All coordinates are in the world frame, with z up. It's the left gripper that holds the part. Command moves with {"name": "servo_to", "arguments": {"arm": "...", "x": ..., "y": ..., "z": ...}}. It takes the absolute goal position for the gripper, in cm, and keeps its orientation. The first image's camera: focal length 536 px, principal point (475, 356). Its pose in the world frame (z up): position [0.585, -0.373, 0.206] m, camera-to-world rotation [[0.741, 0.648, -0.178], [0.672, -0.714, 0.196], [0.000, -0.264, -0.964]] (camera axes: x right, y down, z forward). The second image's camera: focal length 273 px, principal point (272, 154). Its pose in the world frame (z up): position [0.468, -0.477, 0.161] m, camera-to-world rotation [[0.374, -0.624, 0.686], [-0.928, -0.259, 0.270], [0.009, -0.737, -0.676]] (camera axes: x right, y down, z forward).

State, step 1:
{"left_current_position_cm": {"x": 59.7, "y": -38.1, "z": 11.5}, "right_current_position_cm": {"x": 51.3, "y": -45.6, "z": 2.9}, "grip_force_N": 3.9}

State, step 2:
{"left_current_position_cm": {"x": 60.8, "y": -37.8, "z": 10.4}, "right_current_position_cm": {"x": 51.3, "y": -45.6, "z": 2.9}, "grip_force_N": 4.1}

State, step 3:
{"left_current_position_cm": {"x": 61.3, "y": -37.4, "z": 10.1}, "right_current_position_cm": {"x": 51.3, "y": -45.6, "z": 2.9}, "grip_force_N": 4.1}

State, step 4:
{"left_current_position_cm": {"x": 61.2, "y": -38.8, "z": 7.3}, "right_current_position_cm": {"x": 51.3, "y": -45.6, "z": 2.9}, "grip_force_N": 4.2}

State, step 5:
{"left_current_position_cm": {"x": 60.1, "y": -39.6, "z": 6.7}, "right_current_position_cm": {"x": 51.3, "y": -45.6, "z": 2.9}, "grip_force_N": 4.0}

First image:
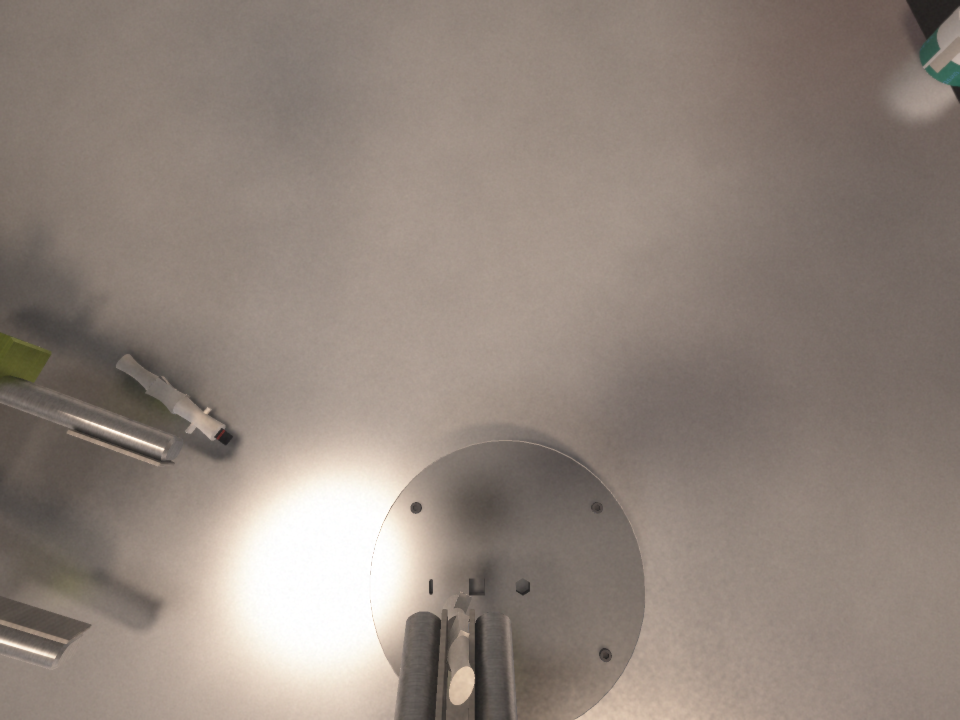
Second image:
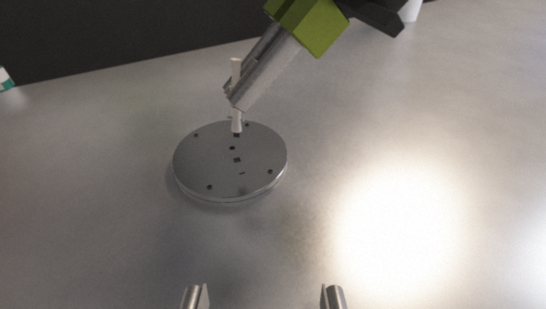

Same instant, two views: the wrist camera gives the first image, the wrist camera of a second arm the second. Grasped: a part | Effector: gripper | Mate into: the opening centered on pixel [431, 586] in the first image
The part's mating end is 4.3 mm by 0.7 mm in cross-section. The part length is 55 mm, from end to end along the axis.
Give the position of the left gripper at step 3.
{"x": 61.3, "y": -37.4, "z": 10.1}
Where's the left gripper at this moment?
{"x": 60.1, "y": -39.6, "z": 6.7}
